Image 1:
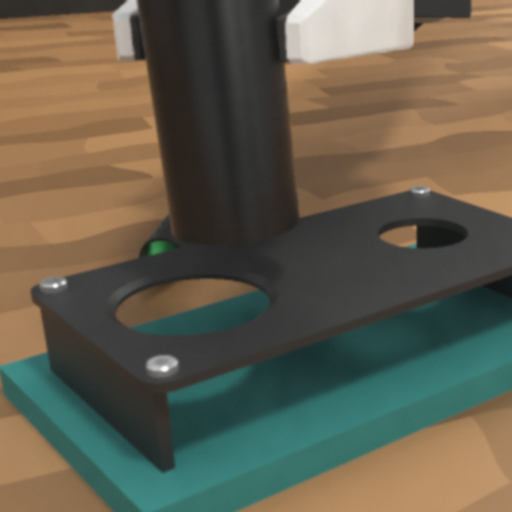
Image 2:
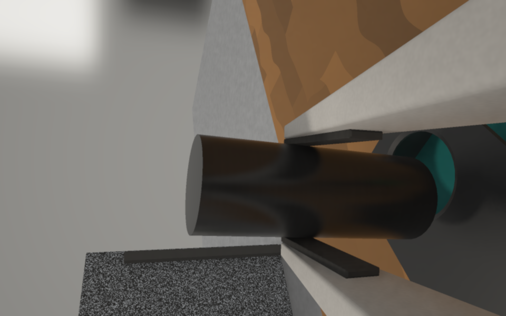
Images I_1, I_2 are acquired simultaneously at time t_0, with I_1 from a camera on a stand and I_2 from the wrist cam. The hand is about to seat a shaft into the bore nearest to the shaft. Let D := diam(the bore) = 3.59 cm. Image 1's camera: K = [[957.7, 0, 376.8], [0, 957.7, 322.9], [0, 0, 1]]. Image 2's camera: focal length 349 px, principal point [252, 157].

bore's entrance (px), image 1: [192, 298]
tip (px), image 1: [236, 224]
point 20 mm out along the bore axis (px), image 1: [185, 217]
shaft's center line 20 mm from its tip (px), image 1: [225, 140]
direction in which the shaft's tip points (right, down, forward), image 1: [0.06, 0.91, 0.41]
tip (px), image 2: [404, 197]
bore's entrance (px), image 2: [415, 174]
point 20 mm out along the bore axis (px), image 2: [374, 173]
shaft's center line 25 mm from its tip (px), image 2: [345, 193]
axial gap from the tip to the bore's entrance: 15.0 mm
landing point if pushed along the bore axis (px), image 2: [436, 197]
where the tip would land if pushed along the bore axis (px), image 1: [240, 282]
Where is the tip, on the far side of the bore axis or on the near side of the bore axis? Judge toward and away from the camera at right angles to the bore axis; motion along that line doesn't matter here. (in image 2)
near side
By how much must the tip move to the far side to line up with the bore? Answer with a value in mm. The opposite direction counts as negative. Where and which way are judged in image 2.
10.5
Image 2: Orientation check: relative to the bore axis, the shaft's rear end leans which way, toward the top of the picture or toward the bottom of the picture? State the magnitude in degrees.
3.0° up
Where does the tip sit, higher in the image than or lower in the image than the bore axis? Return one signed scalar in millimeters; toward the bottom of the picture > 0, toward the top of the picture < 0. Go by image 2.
9.1
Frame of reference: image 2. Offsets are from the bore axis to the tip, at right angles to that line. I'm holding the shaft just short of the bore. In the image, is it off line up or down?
down
